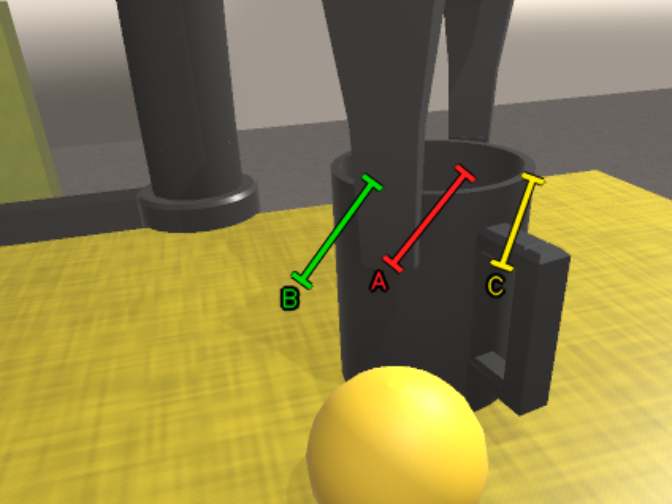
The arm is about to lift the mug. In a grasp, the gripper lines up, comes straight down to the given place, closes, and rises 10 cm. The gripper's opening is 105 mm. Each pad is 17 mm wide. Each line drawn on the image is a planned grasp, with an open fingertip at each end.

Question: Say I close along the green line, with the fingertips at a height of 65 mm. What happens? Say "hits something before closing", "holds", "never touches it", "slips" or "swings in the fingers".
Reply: slips
